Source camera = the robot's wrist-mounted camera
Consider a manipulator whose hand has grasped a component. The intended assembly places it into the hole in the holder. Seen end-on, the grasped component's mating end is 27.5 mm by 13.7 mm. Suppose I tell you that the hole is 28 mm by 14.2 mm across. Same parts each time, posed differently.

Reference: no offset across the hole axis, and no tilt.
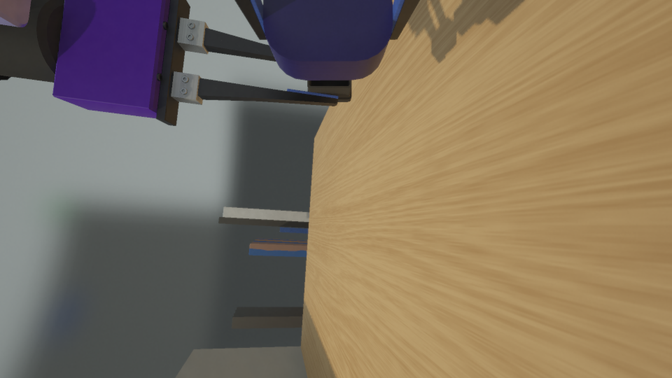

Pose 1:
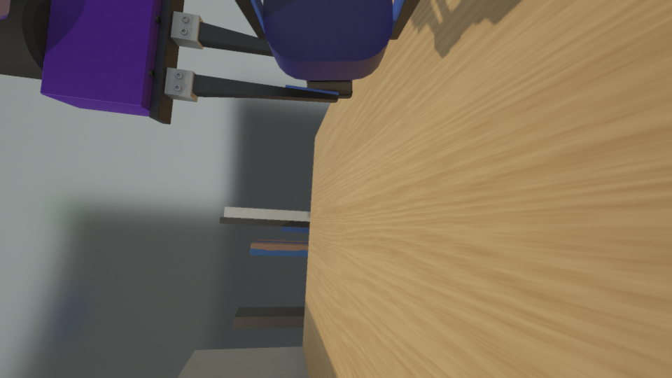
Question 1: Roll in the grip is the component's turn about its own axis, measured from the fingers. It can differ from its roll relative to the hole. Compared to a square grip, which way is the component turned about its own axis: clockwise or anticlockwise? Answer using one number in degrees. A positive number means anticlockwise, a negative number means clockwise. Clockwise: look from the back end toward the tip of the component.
0

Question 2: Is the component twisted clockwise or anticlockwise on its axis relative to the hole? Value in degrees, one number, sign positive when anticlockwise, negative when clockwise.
0

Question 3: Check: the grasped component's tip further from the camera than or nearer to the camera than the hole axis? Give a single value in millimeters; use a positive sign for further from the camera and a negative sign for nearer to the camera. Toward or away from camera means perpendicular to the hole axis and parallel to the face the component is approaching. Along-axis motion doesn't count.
0.1
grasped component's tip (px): [329, 70]
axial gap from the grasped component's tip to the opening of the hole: 0.2 mm

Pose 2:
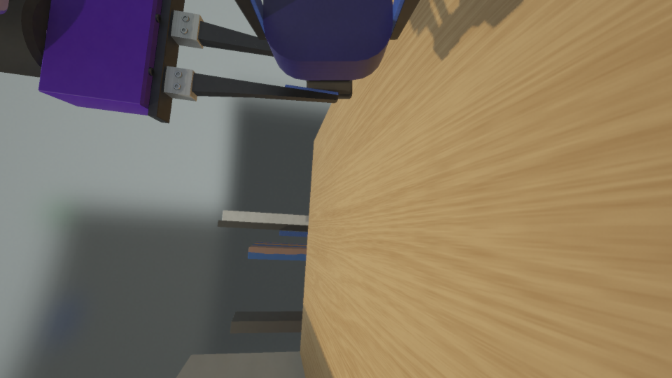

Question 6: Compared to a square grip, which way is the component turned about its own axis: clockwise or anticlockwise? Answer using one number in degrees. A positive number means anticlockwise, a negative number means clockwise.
0

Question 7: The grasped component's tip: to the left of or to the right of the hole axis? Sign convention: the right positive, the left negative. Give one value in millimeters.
0.0

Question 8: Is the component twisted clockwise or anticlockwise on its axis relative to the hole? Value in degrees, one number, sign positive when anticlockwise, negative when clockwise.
0

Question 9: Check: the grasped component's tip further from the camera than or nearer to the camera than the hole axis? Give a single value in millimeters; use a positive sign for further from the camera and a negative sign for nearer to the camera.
0.0
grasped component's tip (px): [329, 70]
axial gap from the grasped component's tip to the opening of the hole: 0.2 mm

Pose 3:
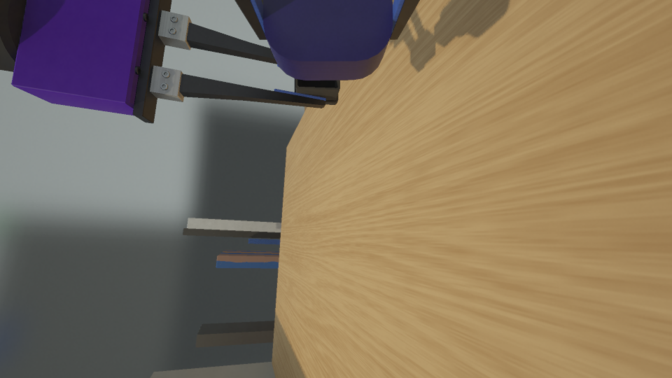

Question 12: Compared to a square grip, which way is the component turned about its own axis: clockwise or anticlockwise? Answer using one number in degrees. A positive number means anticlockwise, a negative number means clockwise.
0

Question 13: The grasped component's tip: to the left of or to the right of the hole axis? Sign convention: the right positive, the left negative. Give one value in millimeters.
6.7

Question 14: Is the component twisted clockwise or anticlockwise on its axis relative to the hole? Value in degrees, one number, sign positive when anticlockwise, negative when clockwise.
0

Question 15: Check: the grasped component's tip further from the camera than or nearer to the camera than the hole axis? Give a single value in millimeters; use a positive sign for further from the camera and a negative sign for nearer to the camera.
1.9
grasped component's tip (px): [329, 70]
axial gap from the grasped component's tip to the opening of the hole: 9.2 mm

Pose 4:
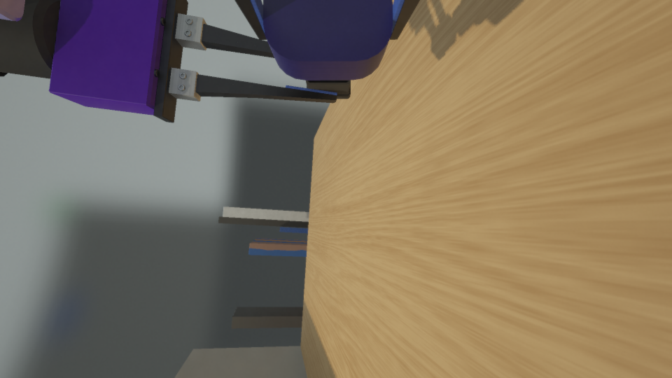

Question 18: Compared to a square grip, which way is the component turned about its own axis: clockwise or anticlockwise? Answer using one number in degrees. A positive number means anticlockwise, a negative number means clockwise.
0

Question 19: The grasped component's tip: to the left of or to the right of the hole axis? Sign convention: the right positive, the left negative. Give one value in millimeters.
0.7

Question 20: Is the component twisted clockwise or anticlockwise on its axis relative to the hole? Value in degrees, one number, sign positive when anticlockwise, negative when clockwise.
0

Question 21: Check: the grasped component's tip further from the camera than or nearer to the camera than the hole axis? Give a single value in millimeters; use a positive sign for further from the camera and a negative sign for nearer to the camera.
-2.0
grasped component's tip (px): [329, 70]
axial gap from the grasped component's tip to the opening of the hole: 7.1 mm

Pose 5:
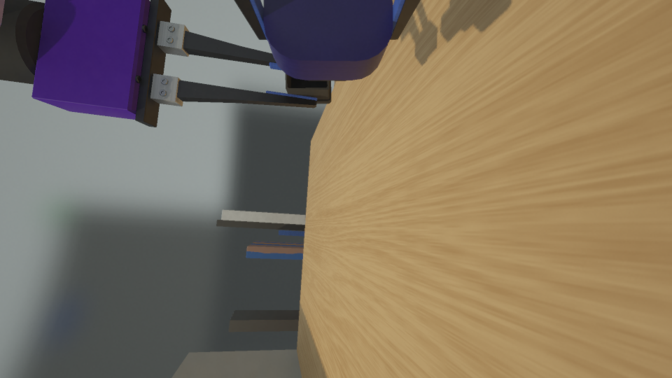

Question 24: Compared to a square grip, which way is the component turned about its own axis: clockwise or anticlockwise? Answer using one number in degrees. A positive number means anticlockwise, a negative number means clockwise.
0

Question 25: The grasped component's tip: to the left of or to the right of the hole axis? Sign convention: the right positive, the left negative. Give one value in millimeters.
13.8

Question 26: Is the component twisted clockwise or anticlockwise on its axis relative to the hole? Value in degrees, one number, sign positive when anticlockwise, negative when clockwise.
0

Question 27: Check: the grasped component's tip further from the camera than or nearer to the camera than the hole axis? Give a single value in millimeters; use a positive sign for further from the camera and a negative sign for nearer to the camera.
-1.8
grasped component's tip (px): [326, 71]
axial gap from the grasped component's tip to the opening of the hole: 11.6 mm

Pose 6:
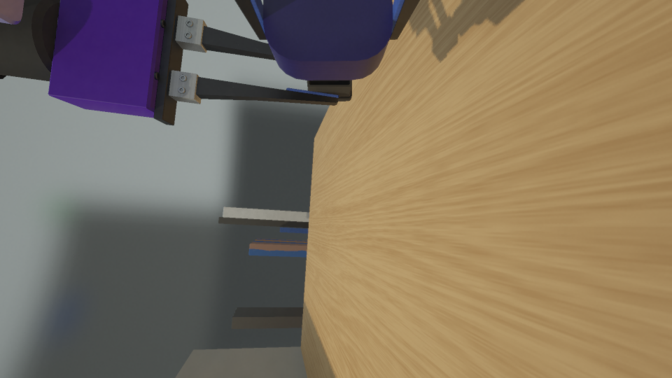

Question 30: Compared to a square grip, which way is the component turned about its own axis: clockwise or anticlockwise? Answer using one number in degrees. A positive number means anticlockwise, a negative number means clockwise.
0

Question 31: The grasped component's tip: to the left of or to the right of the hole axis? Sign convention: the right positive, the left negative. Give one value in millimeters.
-0.1

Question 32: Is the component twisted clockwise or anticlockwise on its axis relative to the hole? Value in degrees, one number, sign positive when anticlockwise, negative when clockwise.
0

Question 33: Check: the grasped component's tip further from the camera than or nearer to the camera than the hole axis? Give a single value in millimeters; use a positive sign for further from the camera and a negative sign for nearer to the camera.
0.2
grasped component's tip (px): [329, 70]
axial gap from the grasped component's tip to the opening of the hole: 5.7 mm

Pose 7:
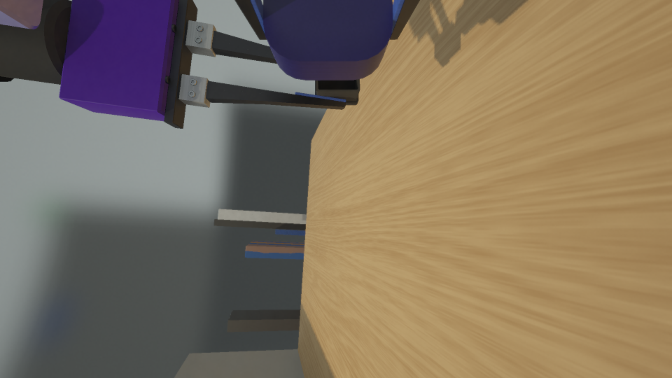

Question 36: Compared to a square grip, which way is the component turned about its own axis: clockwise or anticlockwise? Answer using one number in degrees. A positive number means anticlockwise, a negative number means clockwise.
0

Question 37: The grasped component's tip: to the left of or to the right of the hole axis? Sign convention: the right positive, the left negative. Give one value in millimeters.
-6.2

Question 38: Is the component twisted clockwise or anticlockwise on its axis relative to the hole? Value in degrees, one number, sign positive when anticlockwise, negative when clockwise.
0

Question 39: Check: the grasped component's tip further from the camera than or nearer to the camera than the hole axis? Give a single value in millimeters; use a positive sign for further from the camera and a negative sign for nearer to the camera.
1.8
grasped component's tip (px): [329, 70]
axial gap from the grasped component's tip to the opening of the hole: 9.1 mm
